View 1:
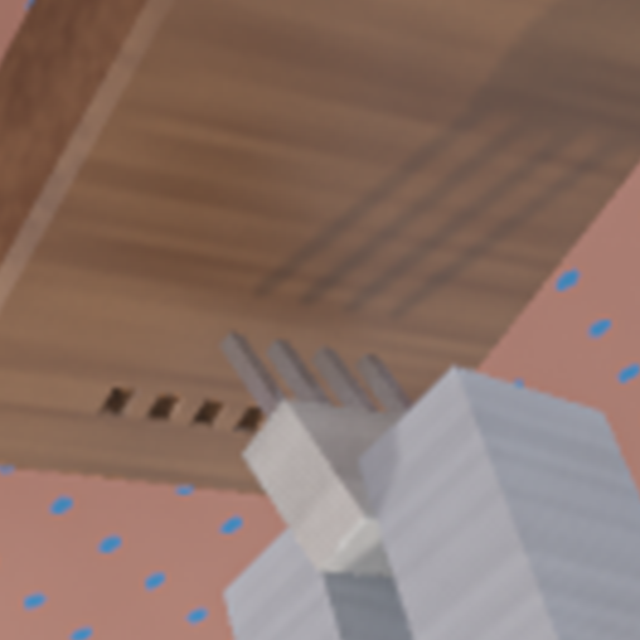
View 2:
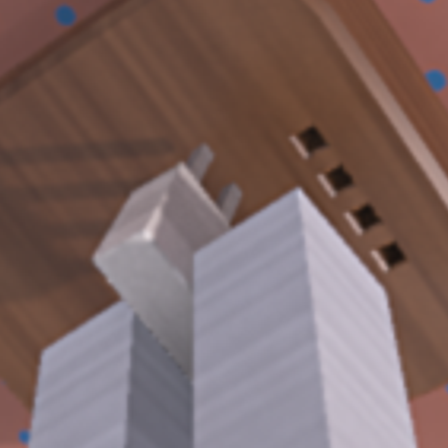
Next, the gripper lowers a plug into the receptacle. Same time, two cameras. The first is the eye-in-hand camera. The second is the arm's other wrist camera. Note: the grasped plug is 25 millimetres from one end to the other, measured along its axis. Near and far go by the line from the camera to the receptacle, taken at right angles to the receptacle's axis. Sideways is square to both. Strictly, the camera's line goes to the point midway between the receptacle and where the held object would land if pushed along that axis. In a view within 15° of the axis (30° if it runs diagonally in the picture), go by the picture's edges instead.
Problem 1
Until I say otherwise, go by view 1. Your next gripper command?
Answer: Move the plug 11 mm left and 1 mm to the far side. Then slide it straight in.
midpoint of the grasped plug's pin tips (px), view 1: [299, 350]
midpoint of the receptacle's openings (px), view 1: [187, 411]
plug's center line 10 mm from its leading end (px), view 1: [355, 428]
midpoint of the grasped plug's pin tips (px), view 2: [246, 210]
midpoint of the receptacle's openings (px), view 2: [351, 199]
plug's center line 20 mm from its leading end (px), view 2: [203, 311]
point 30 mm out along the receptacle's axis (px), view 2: [294, 367]
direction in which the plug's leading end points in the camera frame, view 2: [0.20, -0.54, 0.82]
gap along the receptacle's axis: 2 mm
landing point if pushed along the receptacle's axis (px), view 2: [251, 200]
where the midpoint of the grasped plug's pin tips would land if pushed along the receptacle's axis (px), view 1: [288, 335]
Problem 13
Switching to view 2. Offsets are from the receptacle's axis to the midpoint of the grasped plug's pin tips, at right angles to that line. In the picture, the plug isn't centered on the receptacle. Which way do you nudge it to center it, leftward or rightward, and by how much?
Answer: Rightward, 10 mm
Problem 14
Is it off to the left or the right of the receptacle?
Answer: left
